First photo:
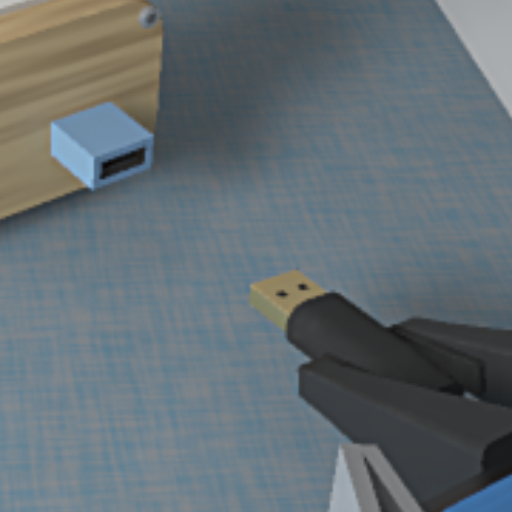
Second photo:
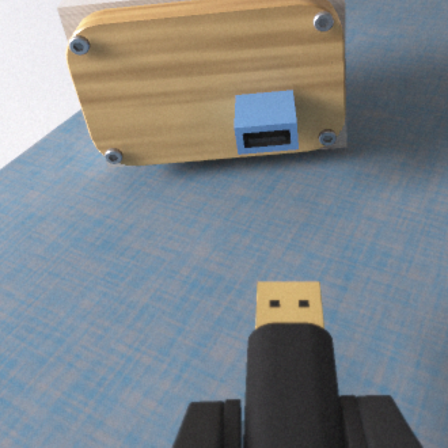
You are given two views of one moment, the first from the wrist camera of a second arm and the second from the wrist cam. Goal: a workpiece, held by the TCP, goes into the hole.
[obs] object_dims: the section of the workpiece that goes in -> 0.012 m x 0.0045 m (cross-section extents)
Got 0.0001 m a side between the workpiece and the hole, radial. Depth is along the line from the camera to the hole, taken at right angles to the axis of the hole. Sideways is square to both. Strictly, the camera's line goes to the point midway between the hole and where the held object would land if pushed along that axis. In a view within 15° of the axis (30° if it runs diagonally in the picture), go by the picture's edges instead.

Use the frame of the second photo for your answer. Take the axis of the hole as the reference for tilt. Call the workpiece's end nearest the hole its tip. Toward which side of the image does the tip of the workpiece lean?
Right
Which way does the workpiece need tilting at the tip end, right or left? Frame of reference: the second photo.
Left
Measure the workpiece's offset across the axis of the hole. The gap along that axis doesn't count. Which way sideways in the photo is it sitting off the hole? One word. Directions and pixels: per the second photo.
right
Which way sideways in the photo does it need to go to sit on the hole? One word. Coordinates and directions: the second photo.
left
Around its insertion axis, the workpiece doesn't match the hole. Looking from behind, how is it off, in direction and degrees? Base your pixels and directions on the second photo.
Clockwise by 4°
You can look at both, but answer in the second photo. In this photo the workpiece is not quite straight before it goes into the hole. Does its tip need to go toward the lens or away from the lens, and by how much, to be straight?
Toward the lens, 5°
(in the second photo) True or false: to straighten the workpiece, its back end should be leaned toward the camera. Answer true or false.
false
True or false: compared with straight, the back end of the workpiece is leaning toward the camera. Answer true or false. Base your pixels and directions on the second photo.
true
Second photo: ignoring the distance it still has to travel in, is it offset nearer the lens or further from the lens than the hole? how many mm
further from the lens, 3 mm
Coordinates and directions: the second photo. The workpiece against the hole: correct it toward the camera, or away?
toward the camera
